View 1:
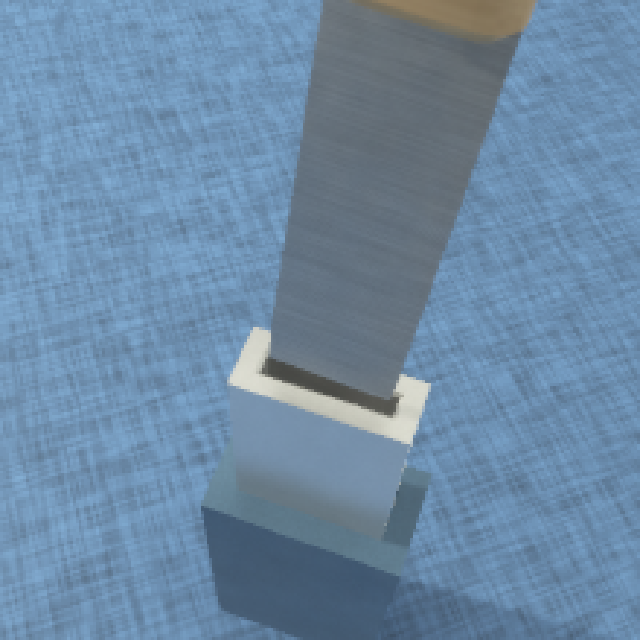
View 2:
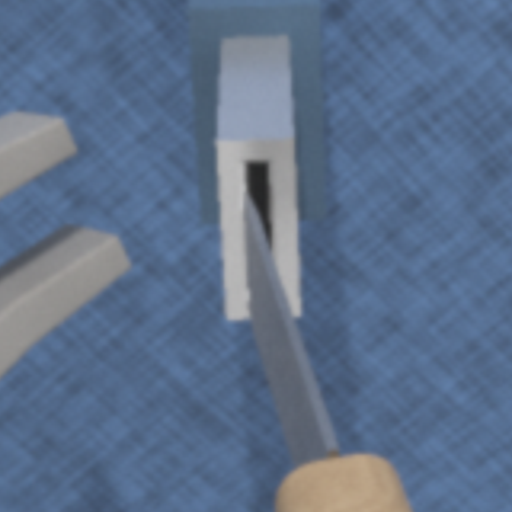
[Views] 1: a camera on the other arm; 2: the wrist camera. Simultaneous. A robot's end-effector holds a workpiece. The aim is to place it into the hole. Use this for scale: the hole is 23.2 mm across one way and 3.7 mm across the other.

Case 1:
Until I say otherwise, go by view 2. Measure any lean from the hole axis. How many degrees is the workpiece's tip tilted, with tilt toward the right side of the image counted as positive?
-9°
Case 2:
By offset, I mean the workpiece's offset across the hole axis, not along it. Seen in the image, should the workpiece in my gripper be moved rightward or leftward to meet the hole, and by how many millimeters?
Rightward, 1.9 mm
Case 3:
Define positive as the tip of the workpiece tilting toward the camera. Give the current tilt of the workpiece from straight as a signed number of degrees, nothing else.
3
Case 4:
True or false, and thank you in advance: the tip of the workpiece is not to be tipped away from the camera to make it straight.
False
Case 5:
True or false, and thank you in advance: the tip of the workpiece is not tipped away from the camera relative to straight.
True
